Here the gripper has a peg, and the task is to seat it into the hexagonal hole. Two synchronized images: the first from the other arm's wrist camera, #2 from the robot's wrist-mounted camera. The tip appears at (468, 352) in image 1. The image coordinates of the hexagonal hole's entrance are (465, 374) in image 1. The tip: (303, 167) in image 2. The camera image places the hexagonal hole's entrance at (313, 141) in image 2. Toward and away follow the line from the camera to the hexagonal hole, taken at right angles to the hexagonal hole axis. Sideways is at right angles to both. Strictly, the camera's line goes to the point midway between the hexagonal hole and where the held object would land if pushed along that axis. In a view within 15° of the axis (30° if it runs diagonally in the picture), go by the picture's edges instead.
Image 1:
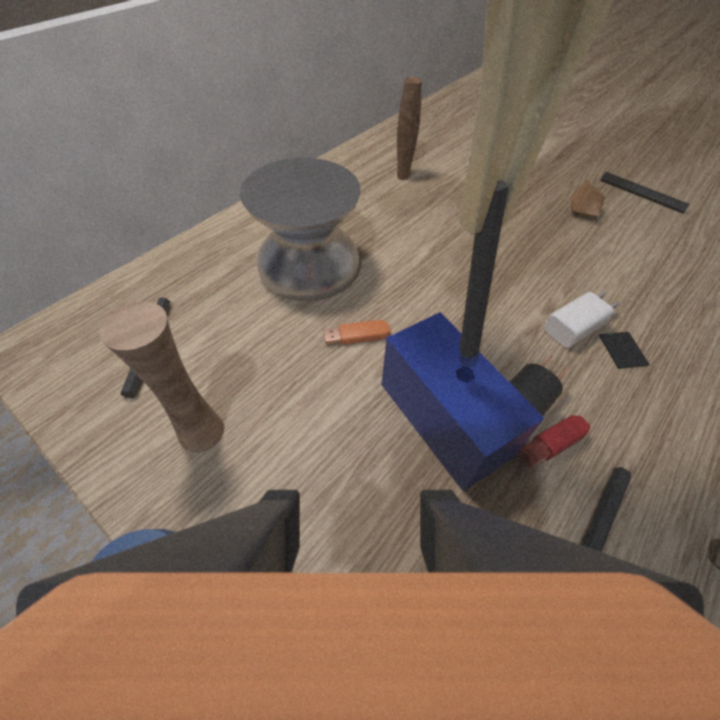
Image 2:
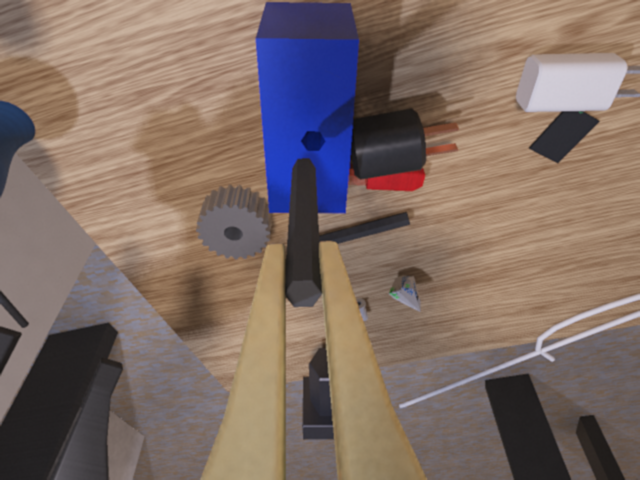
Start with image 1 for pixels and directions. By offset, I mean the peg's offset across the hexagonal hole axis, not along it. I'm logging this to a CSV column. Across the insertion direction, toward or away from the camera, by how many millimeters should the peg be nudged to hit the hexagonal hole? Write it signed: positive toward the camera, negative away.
-3.1
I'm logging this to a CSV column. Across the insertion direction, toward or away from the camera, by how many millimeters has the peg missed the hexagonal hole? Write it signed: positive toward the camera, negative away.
3.1
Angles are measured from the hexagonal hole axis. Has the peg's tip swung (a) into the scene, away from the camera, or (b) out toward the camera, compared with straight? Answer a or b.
b
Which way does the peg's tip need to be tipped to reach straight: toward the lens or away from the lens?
Away from the lens, by 7°.
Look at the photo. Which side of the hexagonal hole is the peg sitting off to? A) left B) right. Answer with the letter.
A
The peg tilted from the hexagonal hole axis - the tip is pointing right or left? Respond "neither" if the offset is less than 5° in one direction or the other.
right
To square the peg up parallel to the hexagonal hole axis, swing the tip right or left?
left
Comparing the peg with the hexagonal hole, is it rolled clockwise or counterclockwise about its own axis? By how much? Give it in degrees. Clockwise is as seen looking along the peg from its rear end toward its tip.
1° counterclockwise
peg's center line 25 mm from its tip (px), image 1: (474, 314)
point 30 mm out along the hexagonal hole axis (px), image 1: (478, 341)
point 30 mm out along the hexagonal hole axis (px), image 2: (313, 177)
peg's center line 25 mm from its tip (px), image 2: (303, 192)
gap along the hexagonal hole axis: 23.5 mm
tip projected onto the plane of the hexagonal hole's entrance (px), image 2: (304, 140)
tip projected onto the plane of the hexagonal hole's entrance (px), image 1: (459, 377)
